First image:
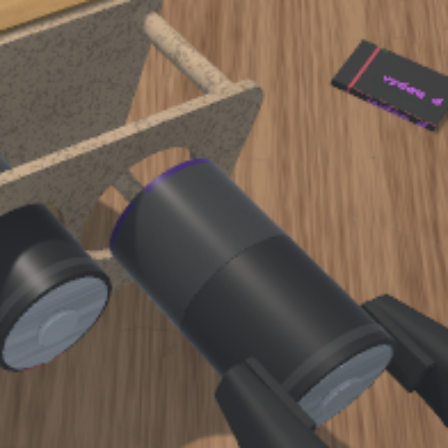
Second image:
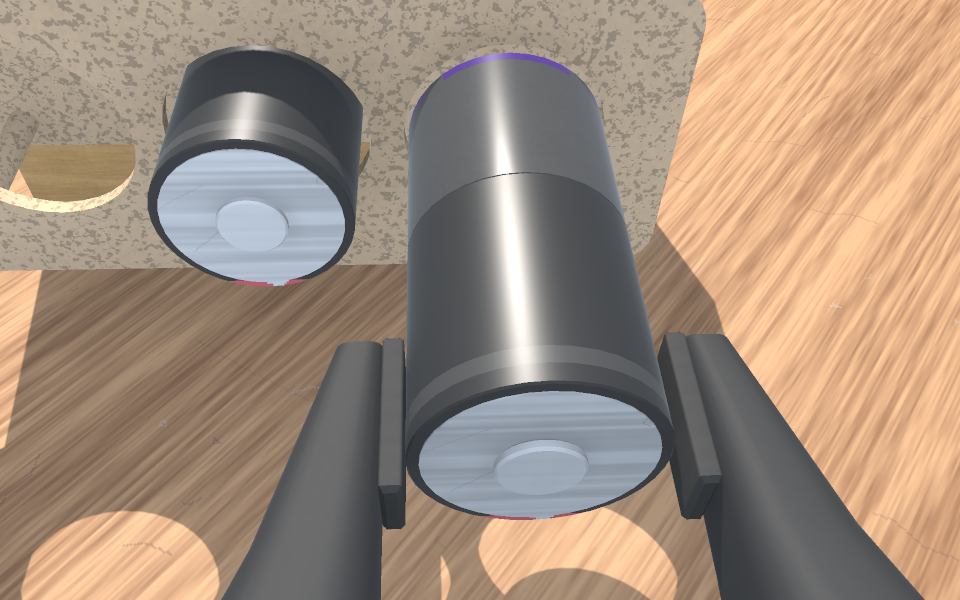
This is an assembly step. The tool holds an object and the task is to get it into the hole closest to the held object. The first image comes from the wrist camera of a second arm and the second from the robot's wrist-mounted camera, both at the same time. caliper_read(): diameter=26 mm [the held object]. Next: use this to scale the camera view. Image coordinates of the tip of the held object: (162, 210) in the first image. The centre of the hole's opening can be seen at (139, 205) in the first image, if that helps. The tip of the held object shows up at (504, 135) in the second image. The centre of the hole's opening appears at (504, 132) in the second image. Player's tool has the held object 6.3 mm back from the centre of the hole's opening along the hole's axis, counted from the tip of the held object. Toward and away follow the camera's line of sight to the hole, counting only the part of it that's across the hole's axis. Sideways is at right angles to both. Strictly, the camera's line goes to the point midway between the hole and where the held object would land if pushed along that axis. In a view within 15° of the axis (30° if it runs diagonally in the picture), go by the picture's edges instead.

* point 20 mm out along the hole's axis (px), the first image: (201, 271)
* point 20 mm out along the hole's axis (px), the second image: (514, 230)
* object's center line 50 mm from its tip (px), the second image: (540, 461)
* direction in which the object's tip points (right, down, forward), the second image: [-0.05, -0.76, 0.65]
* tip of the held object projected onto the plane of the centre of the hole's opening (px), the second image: (501, 106)
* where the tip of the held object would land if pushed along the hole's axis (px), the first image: (143, 189)

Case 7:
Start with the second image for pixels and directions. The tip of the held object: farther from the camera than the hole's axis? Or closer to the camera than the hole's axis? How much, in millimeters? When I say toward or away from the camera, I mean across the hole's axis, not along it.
closer, 4.6 mm

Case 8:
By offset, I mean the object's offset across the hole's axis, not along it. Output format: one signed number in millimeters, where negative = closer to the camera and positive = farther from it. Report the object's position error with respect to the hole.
-4.6

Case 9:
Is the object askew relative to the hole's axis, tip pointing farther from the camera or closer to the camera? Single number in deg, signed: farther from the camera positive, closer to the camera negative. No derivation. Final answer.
0
